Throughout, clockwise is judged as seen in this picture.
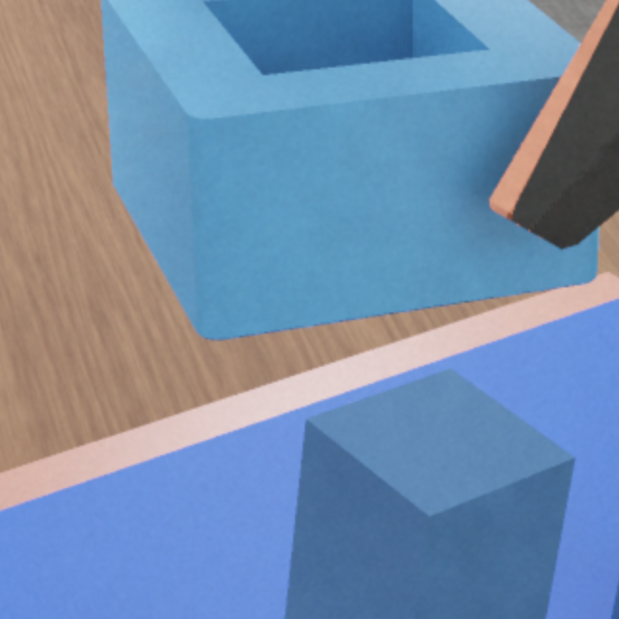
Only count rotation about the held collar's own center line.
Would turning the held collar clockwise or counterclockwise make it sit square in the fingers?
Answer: Counterclockwise
